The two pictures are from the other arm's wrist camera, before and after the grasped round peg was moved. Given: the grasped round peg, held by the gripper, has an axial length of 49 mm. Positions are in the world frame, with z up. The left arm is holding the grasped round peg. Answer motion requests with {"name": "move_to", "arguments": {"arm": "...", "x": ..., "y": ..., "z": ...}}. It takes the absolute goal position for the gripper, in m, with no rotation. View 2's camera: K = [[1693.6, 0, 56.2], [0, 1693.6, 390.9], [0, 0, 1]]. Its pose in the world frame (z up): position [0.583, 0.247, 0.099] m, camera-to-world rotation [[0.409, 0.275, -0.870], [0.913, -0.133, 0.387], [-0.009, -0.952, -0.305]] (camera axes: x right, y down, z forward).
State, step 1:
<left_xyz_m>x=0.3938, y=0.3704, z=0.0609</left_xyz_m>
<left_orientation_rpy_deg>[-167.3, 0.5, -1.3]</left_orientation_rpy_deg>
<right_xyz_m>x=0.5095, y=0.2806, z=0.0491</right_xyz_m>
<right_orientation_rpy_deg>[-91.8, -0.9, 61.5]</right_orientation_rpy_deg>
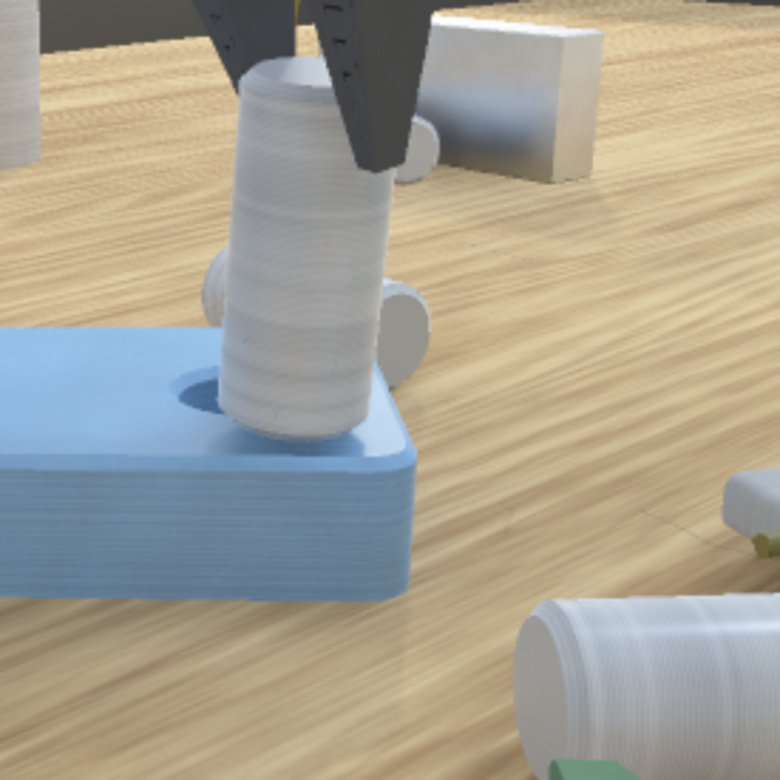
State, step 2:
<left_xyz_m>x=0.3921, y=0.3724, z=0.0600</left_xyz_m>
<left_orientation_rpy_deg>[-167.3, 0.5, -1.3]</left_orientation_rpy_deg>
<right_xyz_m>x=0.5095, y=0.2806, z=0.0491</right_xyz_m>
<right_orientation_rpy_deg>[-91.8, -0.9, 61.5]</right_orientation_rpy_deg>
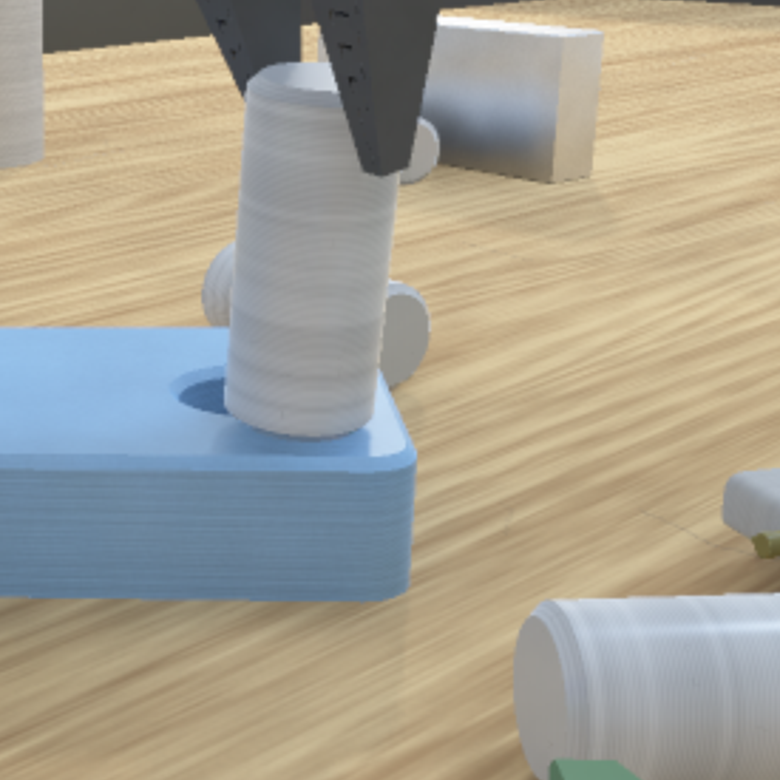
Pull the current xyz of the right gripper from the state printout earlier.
x=0.5095, y=0.2806, z=0.0491
